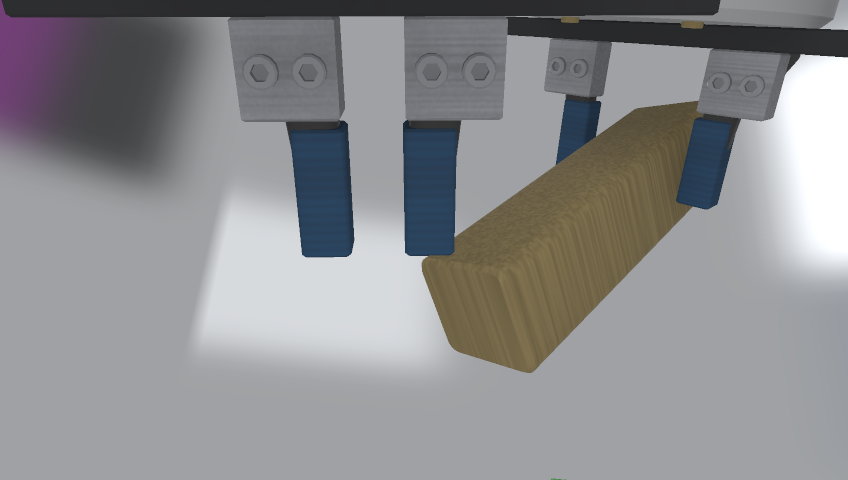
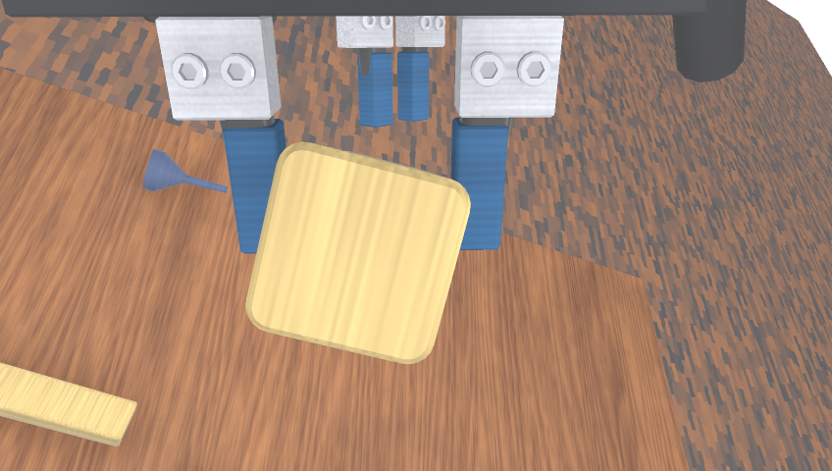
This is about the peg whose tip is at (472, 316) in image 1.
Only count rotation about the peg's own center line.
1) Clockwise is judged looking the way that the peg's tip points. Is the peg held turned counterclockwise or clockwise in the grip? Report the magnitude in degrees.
15° clockwise

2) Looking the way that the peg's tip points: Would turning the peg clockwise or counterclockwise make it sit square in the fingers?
Counterclockwise
